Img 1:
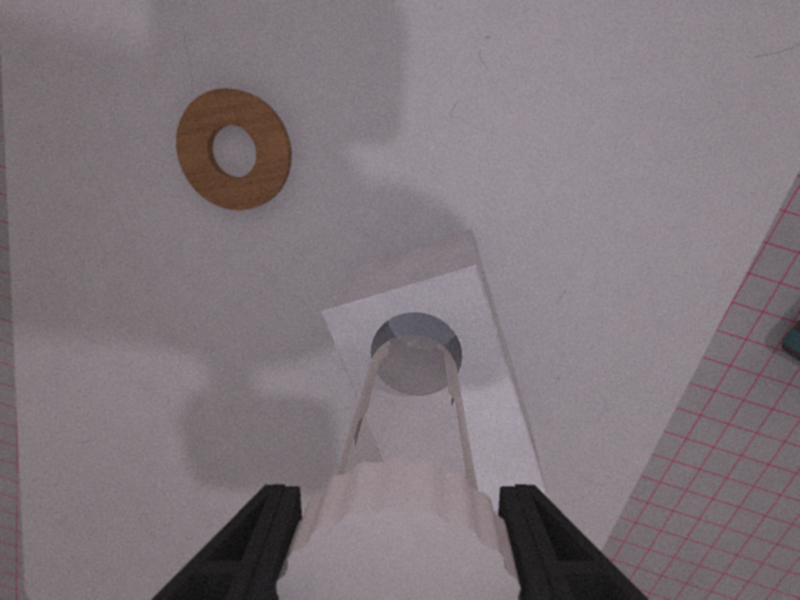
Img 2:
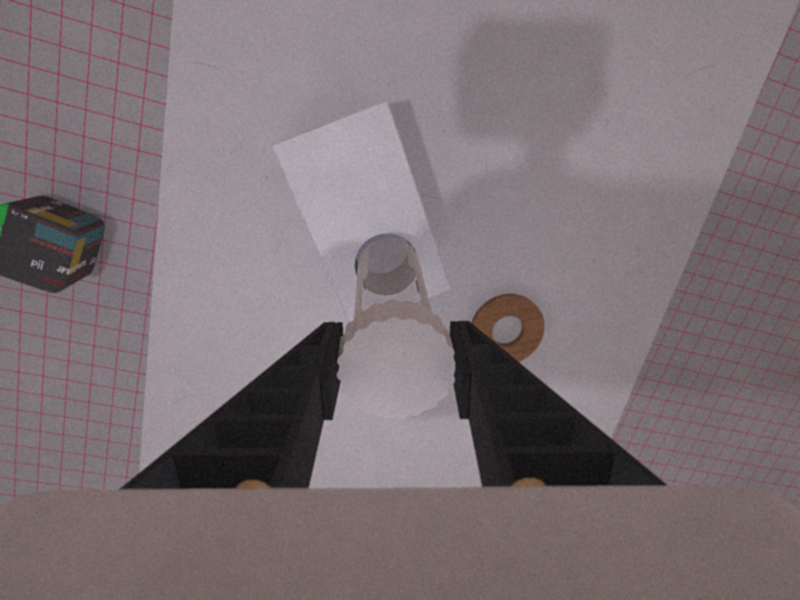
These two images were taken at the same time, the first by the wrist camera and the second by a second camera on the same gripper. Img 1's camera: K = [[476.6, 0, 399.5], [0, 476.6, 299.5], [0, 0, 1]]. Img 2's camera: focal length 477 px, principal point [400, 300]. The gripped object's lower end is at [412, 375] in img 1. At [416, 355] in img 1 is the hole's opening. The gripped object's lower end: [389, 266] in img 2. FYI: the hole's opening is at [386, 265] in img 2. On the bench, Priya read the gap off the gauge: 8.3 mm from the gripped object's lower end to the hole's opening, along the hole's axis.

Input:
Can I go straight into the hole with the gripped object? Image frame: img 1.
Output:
Not yet. Tilt the gripped object's back end 3.0° left and 5.6° to the far side, pivoting on its tip. Shift the gripped object 2 mm to the near side. Then slide it straight in.
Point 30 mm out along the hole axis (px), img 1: [403, 417]
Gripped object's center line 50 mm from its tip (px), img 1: [404, 508]
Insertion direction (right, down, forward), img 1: [0.12, -0.32, 0.94]
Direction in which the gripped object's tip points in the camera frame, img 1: [0.05, -0.24, 0.97]
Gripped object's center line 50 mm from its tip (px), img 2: [394, 333]
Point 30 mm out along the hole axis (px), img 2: [395, 289]
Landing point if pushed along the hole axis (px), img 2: [386, 260]
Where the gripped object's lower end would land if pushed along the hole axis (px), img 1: [415, 361]

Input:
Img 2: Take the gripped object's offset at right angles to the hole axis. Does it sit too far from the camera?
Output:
No.

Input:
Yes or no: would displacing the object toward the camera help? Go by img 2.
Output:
No

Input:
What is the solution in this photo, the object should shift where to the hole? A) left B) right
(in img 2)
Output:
A

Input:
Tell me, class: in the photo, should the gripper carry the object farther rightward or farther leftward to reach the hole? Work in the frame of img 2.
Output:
It should carry it farther leftward.
